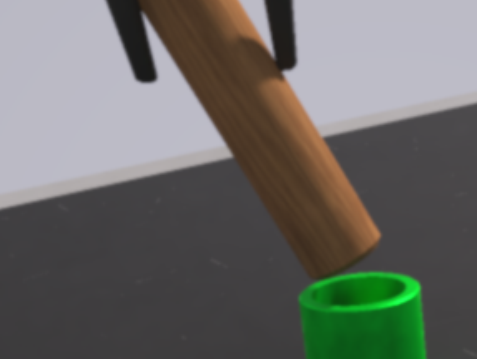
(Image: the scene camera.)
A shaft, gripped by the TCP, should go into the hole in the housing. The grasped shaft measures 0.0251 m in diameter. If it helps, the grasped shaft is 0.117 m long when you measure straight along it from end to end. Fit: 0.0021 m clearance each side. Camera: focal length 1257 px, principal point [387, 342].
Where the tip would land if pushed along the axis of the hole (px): [351, 291]
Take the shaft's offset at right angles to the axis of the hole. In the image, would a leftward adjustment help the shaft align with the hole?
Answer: No
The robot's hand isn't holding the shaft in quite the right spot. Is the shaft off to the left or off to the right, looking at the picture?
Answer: It's off to the left.
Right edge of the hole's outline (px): [406, 285]
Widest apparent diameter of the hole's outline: 95 px
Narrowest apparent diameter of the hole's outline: 29 px
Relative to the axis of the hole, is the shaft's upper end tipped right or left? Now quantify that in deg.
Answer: Left, 25.1°
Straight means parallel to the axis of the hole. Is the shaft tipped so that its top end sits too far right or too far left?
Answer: left
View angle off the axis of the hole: 72.6°
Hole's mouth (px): [358, 290]
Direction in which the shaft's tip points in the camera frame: [0.51, 0.82, 0.27]
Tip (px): [348, 261]
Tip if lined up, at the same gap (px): [355, 260]
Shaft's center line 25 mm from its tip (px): [304, 190]
